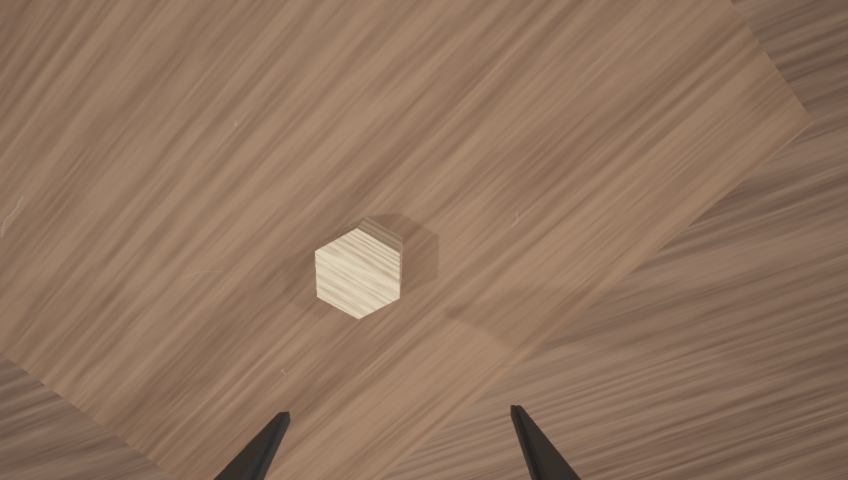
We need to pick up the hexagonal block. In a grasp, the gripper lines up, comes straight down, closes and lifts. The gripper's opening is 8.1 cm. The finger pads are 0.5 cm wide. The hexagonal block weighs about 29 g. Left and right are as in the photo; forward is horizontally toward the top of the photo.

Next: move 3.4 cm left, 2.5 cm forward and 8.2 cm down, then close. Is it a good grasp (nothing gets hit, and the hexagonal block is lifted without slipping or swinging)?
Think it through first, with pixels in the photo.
Open fingertips: [272, 276] and [418, 273]
Their height above the table: 1.4 cm
Way in: clear.
The fingers overlap it by 1.8 cm from their tips.
Width at the pads: 4.2 cm
Once gripped, the pads press on it about 5° from head-on.
Weight: about 29 g
Center of mass: [362, 265], 0.6 cm horizontally from the middle of where it's gripped
The pads can hold that.
Answer: Yes

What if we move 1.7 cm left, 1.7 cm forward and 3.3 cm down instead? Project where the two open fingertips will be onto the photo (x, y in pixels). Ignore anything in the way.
[273, 331] and [457, 326]

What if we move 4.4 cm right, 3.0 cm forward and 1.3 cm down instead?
[410, 325] and [621, 319]

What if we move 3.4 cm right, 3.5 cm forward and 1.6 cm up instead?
[374, 352] and [639, 345]
